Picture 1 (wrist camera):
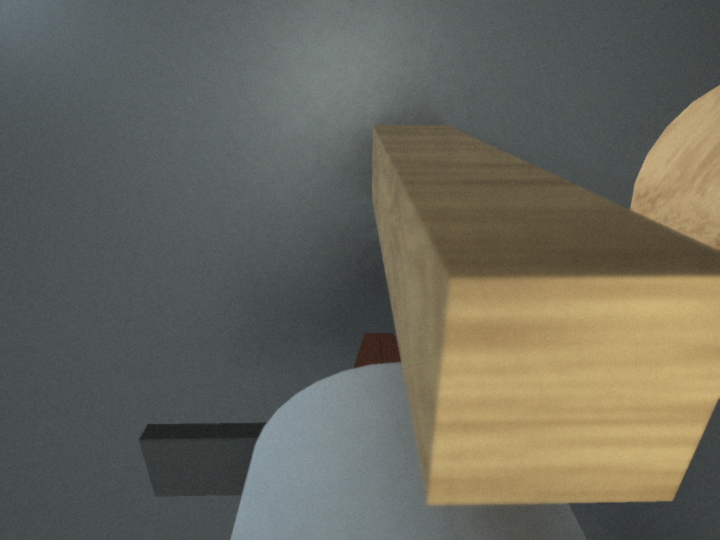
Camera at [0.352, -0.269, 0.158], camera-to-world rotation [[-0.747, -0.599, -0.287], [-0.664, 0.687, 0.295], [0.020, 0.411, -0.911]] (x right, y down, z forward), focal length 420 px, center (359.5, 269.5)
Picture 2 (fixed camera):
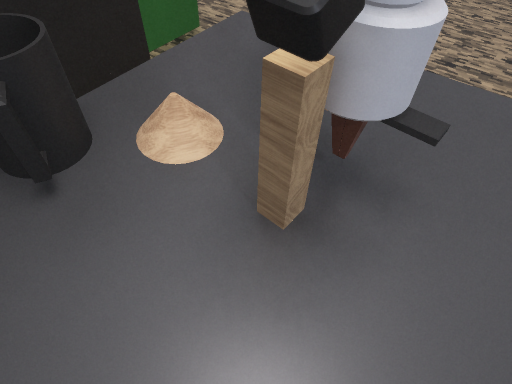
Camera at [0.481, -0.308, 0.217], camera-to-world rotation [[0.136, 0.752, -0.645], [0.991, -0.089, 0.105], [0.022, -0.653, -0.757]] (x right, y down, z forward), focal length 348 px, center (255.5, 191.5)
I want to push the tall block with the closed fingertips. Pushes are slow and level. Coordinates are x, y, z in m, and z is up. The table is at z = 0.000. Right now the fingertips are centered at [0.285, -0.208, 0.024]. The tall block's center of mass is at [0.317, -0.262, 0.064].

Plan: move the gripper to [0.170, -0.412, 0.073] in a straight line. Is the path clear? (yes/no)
yes
